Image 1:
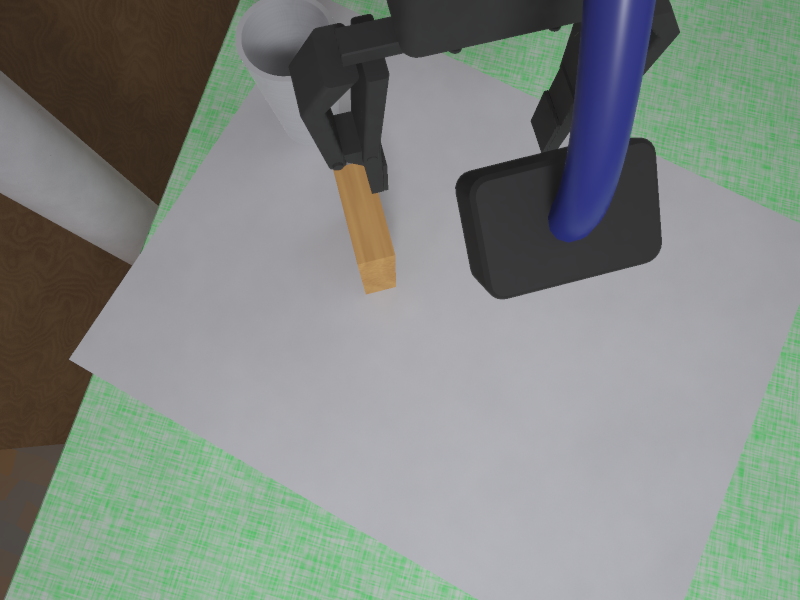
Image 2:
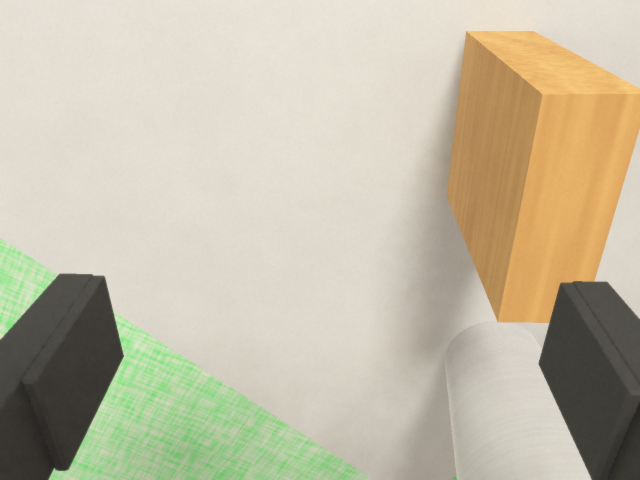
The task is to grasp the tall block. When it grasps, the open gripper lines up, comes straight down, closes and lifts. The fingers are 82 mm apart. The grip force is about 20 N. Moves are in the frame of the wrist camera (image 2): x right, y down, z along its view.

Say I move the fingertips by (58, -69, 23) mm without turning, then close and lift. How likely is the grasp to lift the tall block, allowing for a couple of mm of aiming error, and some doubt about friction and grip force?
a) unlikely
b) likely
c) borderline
a

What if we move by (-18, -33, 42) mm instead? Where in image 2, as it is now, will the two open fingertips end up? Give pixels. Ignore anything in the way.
(107, 173) and (413, 176)

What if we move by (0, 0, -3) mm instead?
(110, 319) and (554, 326)
